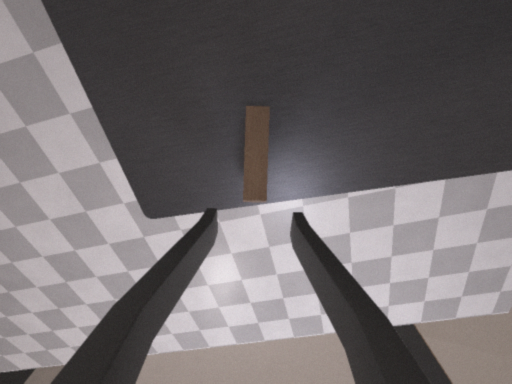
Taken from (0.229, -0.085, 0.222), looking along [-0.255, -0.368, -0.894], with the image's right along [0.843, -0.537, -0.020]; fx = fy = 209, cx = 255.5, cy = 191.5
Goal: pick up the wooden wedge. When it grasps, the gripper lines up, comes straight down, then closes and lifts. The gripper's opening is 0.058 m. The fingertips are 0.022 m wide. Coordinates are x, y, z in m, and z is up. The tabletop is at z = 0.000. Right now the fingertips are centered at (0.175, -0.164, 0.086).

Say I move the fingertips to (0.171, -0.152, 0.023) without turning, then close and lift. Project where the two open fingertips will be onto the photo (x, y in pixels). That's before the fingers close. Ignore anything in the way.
(219, 179) and (274, 182)

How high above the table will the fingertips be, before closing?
0.023 m

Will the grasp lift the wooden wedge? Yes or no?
Yes

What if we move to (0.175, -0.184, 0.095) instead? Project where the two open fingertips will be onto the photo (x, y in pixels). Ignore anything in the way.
(231, 245) and (305, 249)

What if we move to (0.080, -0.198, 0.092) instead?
(158, 295) and (220, 297)
